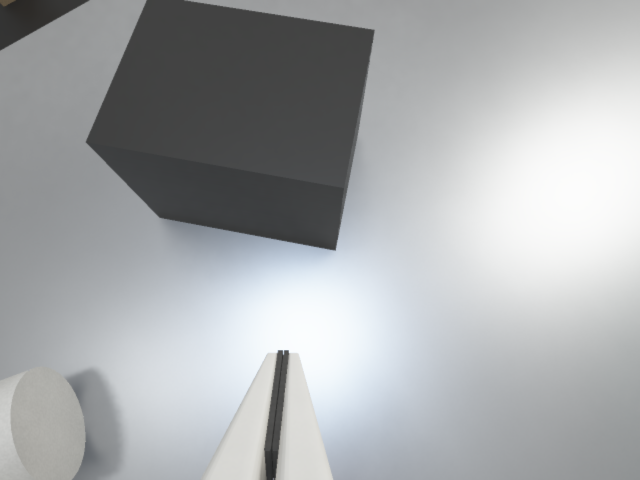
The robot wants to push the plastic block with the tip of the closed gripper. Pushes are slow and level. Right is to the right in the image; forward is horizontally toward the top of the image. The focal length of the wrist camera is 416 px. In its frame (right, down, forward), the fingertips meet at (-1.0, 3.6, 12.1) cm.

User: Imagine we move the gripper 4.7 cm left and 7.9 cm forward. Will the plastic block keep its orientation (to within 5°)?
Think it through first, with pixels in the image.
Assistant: The push goes from (284, 365) to (156, 130).
In the image, it goes mostly up.
The center of mass is at (252, 136). Projected to the push's height, it's at (242, 100).
The push's line passes left of the center of mass.
Pushing up, left of the center of mass, turns it clockwise.
Answer: No.

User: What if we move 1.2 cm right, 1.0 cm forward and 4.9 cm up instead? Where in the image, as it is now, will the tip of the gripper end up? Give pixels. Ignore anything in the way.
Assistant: (327, 299)

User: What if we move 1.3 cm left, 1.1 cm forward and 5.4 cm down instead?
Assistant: (263, 342)

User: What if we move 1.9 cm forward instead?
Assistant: (284, 301)

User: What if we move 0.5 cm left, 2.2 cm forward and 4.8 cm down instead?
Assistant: (281, 314)
